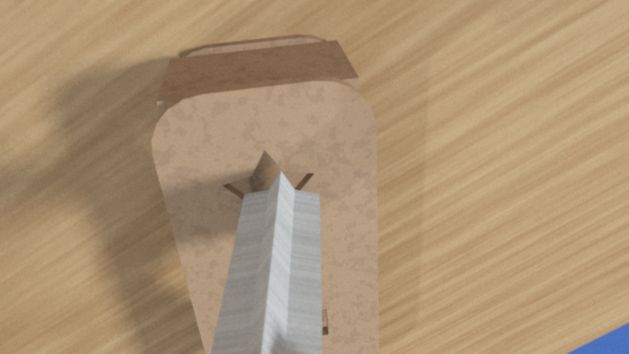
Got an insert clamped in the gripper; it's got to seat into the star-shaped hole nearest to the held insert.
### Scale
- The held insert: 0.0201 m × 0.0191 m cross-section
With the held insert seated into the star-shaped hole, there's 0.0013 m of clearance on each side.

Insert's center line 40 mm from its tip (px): (272, 312)
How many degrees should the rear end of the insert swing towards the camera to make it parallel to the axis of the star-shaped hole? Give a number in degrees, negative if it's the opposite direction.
-1
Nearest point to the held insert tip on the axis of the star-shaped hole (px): (271, 200)
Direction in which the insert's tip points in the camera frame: [0.00, -0.50, 0.87]
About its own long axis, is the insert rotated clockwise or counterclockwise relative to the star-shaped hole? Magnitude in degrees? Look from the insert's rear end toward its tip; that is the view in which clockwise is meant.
Clockwise, 4°
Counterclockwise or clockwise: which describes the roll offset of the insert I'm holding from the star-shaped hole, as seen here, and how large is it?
Clockwise, 4°.
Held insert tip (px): (282, 204)
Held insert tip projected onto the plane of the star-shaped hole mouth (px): (281, 196)
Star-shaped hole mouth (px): (270, 191)
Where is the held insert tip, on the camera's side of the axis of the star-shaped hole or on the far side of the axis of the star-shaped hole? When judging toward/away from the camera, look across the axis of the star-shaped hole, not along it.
Far side
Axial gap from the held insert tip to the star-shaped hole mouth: 4.1 mm
